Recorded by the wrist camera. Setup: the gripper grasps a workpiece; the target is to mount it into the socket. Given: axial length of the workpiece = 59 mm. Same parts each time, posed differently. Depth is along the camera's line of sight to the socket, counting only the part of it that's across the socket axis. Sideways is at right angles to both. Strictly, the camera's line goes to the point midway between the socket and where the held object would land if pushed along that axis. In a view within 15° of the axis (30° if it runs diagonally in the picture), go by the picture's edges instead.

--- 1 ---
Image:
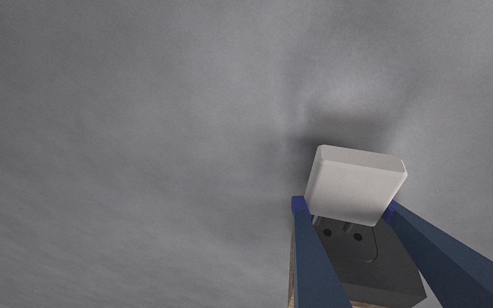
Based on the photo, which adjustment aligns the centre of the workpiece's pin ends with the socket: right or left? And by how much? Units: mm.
8.3 mm right
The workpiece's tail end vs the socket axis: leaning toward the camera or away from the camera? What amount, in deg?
4° away
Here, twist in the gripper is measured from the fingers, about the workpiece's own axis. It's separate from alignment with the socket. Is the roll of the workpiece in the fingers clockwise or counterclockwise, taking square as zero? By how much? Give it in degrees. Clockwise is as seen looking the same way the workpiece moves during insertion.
15° clockwise
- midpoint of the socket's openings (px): [342, 234]

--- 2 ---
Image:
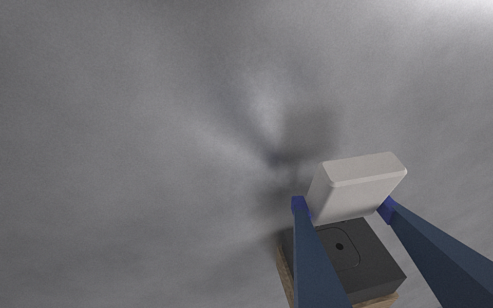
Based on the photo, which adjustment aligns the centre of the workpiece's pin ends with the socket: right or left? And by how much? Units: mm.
3.9 mm right
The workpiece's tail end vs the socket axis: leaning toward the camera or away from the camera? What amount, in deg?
6° toward
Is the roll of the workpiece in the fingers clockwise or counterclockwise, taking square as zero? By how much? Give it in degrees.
10° counterclockwise
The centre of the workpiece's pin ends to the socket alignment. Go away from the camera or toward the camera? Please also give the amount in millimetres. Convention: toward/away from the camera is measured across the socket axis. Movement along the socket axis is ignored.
0.1 mm toward
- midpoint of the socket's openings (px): [327, 249]

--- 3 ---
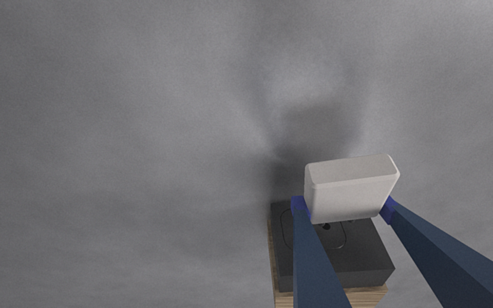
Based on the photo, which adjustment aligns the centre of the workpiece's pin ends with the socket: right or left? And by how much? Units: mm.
13.6 mm left
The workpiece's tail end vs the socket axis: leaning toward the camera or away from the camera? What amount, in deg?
10° toward
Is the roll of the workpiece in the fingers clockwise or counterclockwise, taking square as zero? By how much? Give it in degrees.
1° counterclockwise
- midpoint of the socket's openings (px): [311, 227]

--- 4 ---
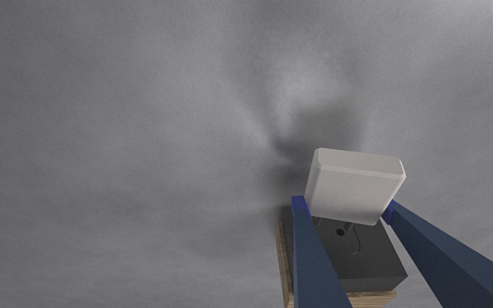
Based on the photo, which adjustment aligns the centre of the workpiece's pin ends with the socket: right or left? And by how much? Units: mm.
1.2 mm left
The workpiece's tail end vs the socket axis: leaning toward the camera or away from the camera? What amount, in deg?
0°
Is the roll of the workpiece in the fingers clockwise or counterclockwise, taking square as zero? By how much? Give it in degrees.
14° clockwise
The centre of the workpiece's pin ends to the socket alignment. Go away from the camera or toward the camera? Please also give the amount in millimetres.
1.8 mm away
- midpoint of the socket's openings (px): [326, 232]
